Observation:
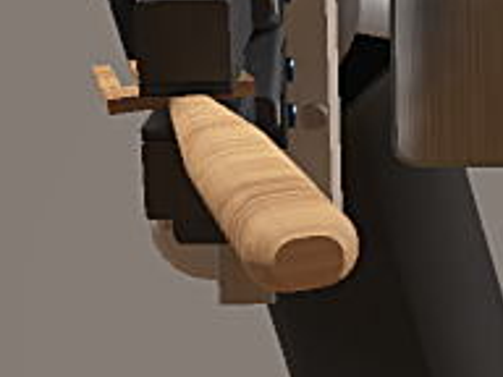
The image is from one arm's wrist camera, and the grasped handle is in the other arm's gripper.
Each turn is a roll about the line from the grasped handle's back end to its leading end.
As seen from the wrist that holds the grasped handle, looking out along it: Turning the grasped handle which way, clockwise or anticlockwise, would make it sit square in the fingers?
Anticlockwise
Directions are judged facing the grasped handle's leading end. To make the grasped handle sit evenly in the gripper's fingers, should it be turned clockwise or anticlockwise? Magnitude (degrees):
5° clockwise
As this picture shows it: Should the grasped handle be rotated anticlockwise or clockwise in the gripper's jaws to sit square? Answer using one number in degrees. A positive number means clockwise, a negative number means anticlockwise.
5
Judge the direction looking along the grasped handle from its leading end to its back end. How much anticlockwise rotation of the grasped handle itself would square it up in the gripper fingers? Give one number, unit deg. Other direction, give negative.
-5
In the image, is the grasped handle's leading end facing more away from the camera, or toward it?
Toward
